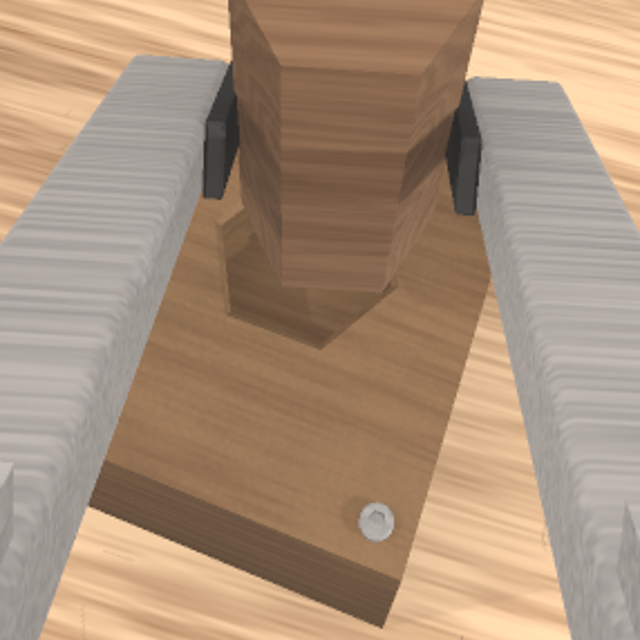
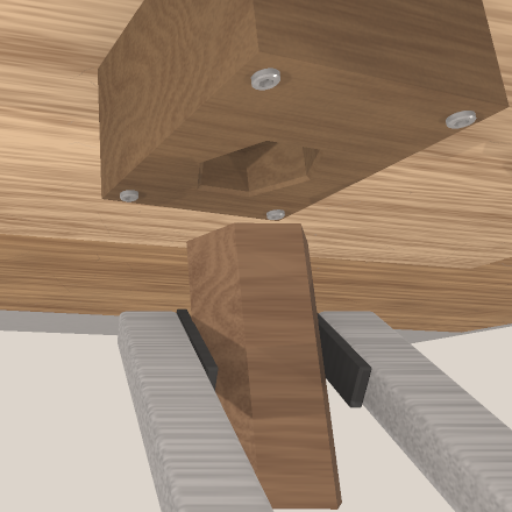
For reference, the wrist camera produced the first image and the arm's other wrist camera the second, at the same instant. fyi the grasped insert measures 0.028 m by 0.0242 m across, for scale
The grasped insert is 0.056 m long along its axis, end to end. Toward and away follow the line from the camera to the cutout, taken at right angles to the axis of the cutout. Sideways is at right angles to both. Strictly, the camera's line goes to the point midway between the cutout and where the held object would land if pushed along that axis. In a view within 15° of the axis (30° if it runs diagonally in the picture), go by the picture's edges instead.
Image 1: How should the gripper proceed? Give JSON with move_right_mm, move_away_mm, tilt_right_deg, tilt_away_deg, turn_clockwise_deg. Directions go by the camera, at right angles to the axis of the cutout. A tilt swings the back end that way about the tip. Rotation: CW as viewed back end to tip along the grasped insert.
{"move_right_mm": -4.6, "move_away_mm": 1.3, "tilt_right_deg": 0, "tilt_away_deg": 0, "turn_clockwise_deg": 17}
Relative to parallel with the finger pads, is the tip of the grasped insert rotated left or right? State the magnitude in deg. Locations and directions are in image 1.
1° left
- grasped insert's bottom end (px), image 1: (337, 209)
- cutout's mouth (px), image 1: (305, 252)
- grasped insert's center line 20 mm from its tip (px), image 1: (343, 141)
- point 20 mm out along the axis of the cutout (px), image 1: (306, 194)
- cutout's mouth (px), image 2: (257, 171)
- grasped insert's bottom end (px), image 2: (247, 241)
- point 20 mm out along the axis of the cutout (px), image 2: (266, 250)
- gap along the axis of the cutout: 18.2 mm
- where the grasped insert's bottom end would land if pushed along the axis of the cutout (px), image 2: (239, 169)
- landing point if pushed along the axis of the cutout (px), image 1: (333, 261)
